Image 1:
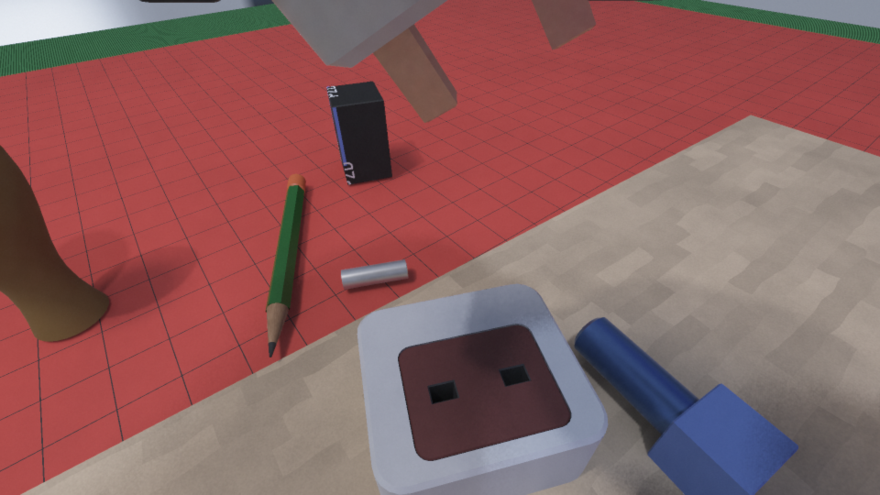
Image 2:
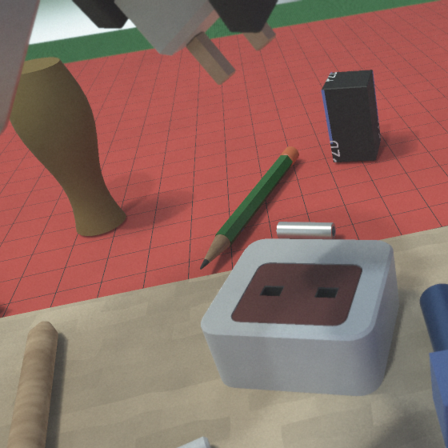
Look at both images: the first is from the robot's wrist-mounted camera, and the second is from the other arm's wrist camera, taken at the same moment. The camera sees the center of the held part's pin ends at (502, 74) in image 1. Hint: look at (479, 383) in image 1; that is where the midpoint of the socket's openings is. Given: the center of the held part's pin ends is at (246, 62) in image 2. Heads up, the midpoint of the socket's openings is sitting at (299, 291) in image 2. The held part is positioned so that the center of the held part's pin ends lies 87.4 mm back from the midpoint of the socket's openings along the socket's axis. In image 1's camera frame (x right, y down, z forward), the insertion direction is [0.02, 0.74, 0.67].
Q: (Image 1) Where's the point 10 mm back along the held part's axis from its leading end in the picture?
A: (470, 14)
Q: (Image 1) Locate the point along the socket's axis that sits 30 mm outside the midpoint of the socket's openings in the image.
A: (485, 319)
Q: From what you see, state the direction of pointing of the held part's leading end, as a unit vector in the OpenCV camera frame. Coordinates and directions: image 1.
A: [0.54, 0.57, 0.62]
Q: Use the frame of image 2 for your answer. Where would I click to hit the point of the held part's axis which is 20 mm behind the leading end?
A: (199, 4)
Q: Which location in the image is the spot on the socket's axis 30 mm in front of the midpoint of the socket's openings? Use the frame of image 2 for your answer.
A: (283, 226)
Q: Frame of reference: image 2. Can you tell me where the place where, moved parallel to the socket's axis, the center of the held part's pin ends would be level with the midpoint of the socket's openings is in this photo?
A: (300, 287)
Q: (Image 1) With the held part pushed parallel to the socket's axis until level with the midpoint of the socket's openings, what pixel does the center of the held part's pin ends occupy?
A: (476, 375)
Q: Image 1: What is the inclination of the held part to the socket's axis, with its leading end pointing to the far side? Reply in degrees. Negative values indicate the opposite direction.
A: 11
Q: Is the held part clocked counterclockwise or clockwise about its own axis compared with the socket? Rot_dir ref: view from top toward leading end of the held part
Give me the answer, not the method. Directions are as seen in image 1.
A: Clockwise
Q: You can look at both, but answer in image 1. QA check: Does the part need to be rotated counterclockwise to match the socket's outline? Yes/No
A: Yes
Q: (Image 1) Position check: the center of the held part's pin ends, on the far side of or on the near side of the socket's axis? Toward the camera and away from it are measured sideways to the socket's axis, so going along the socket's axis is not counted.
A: Far side
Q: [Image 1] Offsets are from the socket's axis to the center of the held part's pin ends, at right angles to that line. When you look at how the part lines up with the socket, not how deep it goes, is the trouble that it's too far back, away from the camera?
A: Yes
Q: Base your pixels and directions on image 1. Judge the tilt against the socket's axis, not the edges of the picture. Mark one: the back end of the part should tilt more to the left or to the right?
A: right
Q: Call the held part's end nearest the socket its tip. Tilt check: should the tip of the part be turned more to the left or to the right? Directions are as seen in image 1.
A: left
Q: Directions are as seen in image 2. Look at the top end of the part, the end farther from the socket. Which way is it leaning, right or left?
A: Left
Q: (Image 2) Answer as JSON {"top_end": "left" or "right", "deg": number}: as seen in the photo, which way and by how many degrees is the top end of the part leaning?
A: {"top_end": "left", "deg": 27}
